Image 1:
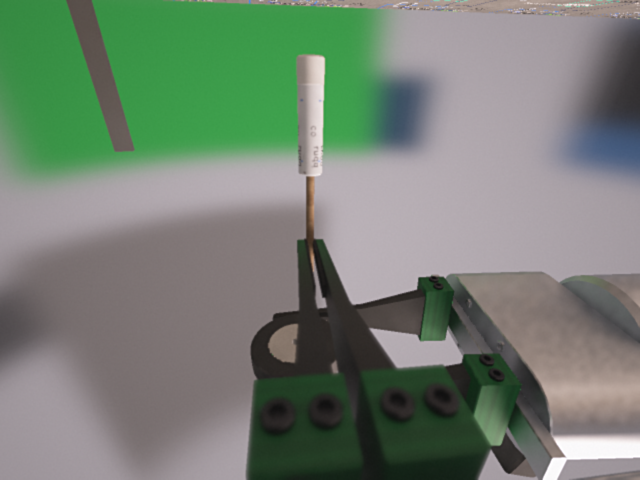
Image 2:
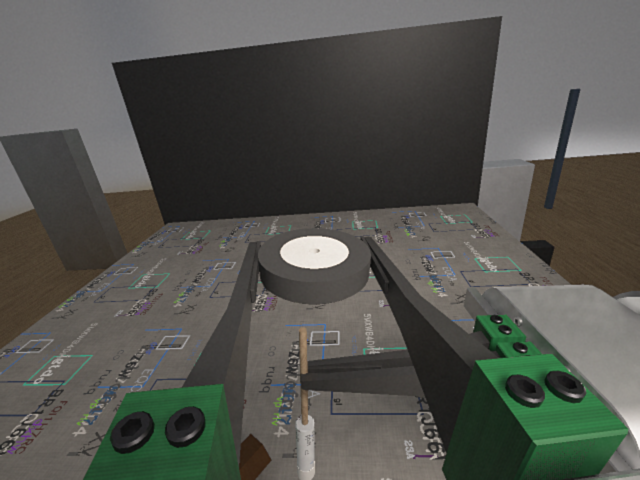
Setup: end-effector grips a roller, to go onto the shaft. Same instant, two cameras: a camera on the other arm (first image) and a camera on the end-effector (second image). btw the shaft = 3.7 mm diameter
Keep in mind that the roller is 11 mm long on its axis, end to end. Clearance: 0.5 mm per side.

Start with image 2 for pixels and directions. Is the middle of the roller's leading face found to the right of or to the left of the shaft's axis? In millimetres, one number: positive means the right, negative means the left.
5.8

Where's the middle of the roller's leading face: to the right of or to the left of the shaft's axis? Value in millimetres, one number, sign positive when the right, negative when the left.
5.8
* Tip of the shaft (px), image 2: (302, 330)

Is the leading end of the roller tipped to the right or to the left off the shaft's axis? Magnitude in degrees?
0 deg
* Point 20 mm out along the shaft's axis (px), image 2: (301, 293)

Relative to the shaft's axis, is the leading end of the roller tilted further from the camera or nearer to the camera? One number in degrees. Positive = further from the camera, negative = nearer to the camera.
2

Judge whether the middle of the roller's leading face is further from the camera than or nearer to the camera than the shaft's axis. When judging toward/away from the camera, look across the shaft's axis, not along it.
Further

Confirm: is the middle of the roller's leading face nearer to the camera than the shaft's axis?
No
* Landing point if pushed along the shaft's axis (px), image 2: (314, 319)
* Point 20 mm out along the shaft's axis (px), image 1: (309, 324)
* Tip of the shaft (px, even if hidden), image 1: (309, 294)
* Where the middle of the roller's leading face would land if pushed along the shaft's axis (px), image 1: (295, 301)
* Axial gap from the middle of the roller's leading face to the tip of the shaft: 26.5 mm
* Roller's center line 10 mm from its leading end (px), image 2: (314, 252)
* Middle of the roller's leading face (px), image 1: (296, 341)
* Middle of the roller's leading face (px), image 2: (314, 271)

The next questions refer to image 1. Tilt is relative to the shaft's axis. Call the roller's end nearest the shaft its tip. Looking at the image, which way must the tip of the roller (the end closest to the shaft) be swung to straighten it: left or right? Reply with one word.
right
